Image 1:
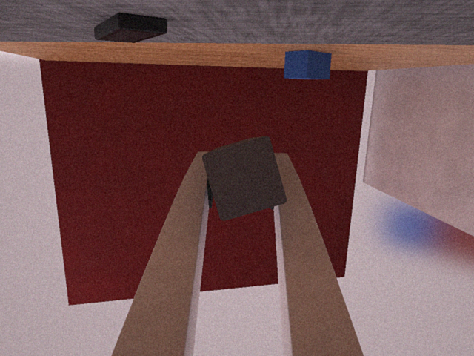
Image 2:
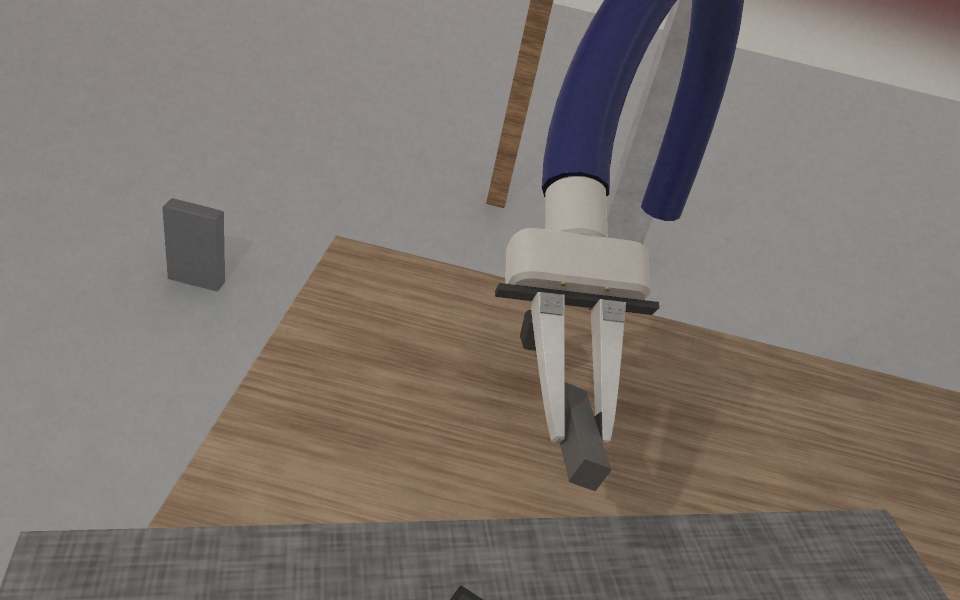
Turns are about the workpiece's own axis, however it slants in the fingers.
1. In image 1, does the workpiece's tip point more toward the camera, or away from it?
away

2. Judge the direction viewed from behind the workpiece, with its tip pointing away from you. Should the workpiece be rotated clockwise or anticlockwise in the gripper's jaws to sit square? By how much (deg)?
clockwise, 17°

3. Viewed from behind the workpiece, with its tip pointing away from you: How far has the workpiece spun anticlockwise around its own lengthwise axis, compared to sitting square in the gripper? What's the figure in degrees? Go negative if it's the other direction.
17

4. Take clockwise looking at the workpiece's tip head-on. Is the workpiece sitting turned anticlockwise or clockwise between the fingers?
clockwise

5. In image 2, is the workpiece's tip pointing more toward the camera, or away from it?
toward
